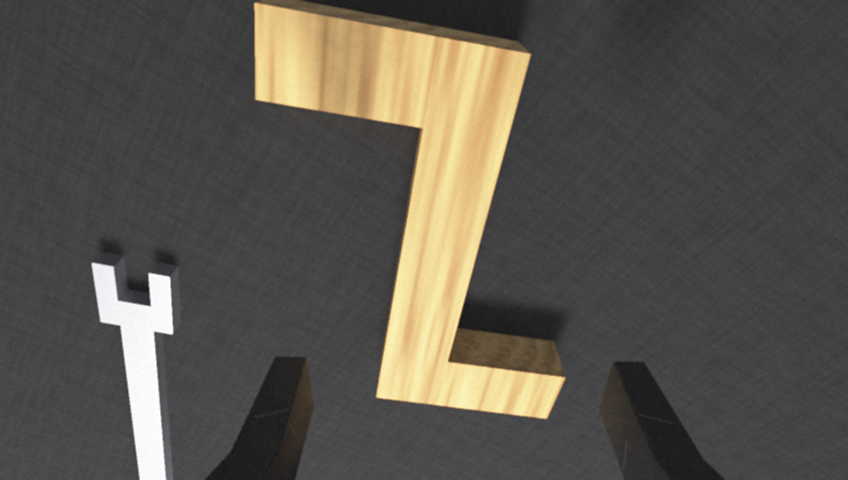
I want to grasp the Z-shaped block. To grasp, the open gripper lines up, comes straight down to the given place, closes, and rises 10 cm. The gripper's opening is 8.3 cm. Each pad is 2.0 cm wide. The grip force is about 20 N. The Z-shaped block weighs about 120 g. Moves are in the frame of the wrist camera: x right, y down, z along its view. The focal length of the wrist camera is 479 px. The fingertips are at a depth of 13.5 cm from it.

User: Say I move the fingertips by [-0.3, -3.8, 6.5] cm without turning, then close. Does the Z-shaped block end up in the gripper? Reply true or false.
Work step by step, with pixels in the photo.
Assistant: Open fingertips: [340, 244] and [540, 247]
Their height above the table: 1.2 cm
Way in: clear.
The fingers overlap it by 1.2 cm from their tips.
Width at the pads: 3.1 cm
Once gripped, the pads press on it head-on.
Weight: about 120 g
Center of mass: [436, 246], 0.0 cm horizontally from the middle of where it's gripped
The pads can hold that.
Answer: true

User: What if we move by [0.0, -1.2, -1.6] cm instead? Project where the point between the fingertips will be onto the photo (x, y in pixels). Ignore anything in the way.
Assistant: [462, 357]

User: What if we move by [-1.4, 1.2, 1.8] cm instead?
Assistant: [411, 405]

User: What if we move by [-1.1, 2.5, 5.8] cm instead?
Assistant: [421, 403]

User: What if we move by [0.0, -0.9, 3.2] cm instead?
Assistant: [451, 330]

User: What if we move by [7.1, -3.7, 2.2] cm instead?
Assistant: [670, 250]

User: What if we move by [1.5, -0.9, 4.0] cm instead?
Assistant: [491, 328]

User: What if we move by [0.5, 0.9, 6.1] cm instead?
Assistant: [458, 361]
